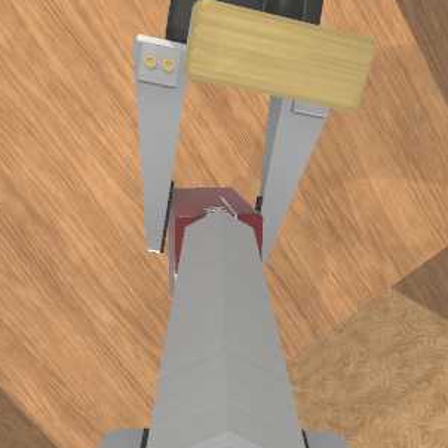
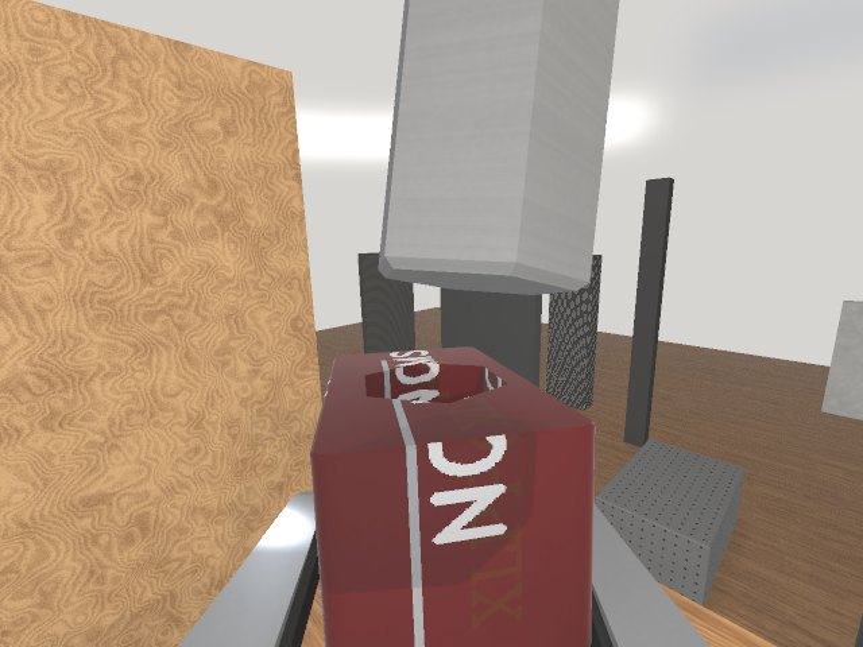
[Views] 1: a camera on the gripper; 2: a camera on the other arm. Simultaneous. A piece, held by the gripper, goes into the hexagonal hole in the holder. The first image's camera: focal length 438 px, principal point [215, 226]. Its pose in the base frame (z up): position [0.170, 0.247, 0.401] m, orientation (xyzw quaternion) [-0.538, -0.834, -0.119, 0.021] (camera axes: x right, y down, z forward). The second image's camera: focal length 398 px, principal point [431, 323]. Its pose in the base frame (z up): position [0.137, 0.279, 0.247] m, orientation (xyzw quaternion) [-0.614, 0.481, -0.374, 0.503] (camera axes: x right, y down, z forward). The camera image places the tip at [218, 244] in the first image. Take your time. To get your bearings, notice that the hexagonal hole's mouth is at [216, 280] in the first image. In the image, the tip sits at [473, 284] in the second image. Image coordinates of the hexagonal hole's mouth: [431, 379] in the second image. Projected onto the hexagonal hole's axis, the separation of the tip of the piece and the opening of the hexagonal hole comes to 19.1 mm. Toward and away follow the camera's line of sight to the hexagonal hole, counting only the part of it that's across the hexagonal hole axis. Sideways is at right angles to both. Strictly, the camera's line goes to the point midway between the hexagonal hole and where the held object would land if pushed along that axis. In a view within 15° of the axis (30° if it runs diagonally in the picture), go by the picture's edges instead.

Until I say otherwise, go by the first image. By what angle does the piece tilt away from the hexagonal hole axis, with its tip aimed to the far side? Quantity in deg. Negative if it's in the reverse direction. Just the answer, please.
-1

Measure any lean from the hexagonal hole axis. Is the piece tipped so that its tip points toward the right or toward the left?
Its tip points toward the right.

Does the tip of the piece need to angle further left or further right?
Further left

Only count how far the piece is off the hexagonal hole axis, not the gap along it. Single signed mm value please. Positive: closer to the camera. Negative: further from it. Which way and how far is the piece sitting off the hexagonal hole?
21.3

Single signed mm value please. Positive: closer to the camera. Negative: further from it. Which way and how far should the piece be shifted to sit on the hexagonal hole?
-21.3
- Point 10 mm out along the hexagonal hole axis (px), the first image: [220, 289]
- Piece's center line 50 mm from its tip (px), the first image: [220, 315]
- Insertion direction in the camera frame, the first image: [-0.16, -0.26, 0.95]
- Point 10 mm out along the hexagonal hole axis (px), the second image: [430, 329]
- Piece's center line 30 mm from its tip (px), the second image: [495, 62]
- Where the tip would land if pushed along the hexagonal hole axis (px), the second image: [476, 418]
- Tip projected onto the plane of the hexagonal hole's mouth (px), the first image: [211, 230]
